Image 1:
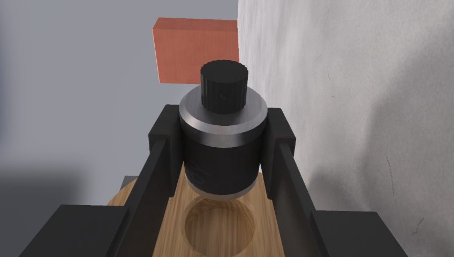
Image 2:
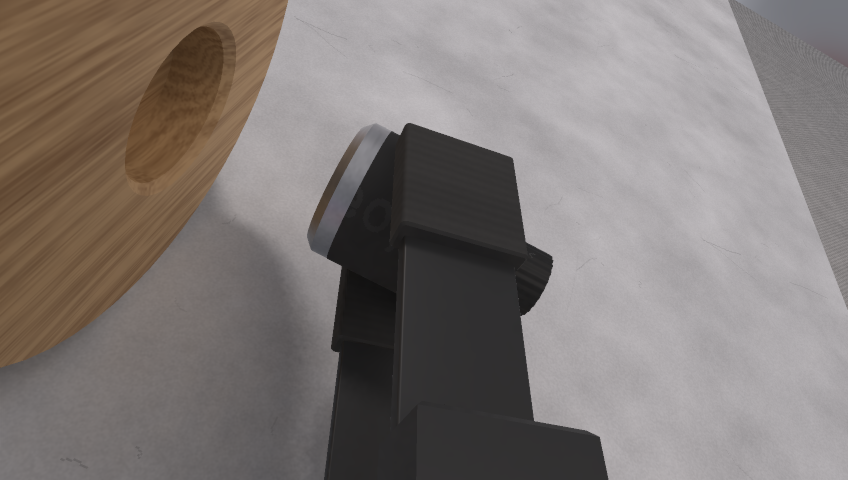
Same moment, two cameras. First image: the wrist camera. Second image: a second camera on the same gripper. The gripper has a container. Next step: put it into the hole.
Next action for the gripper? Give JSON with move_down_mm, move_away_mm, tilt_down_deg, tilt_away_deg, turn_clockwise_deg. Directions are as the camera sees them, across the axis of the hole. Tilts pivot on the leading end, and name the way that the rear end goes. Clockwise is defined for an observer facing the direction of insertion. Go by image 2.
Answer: {"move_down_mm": 1.2, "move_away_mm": -1.4, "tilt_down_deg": 0, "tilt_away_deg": 0, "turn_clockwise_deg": 0}
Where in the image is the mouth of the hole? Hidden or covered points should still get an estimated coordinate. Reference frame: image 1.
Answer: x=220, y=221
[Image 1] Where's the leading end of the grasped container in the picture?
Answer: x=221, y=173
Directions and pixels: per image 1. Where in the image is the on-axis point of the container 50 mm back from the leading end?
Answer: x=224, y=71
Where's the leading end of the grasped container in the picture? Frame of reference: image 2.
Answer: x=336, y=183
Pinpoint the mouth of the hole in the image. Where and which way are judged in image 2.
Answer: x=186, y=112
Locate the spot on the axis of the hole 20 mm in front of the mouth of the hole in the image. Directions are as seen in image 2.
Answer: x=272, y=156
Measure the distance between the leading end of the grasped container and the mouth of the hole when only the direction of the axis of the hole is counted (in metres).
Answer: 0.034 m
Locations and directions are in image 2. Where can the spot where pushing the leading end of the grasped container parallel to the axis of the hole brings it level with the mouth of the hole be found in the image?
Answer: x=191, y=108
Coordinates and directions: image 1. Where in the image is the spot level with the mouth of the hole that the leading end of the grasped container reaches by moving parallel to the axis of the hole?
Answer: x=220, y=218
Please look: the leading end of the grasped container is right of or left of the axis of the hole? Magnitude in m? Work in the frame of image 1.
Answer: 0.000 m
